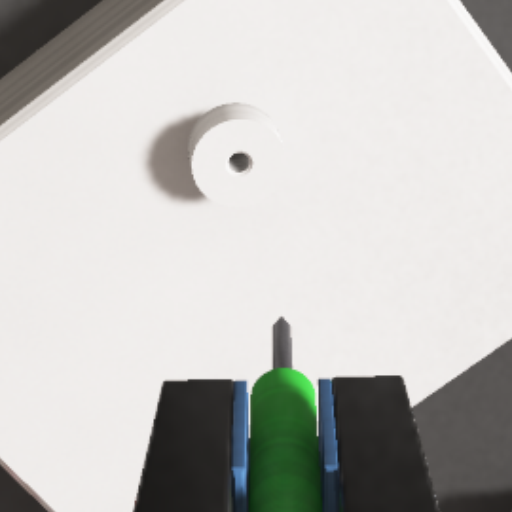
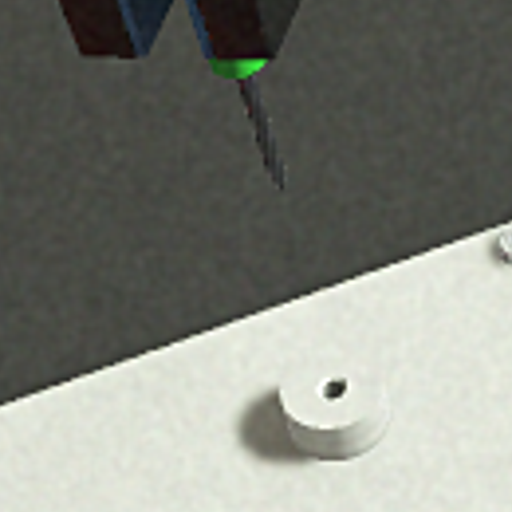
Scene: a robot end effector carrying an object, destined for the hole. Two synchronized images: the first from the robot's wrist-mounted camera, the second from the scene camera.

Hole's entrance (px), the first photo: [239, 163]
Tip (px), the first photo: [281, 317]
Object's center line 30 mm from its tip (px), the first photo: [284, 455]
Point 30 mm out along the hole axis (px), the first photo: [268, 268]
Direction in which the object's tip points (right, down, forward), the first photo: [0.00, -0.36, 0.93]
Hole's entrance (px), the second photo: [332, 387]
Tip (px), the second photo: [282, 190]
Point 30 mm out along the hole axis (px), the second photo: [293, 211]
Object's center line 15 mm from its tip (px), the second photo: [248, 84]
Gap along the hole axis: 36.4 mm
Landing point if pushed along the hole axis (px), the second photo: [330, 406]
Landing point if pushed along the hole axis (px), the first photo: [243, 182]

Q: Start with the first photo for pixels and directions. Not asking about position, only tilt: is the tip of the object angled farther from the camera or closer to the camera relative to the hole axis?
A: Farther

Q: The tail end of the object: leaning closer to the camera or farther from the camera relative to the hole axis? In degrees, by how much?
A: Closer, 6°

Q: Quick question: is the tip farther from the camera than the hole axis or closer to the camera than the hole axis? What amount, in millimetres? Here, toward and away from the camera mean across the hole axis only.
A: Farther, 2.7 mm

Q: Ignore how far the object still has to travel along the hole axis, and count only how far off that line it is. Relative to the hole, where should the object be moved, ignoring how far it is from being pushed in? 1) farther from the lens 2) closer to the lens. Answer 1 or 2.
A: 2

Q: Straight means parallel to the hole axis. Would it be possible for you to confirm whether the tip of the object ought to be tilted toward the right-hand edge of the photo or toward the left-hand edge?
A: It ought to be tilted toward the left-hand edge.

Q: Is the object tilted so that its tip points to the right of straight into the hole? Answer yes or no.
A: yes
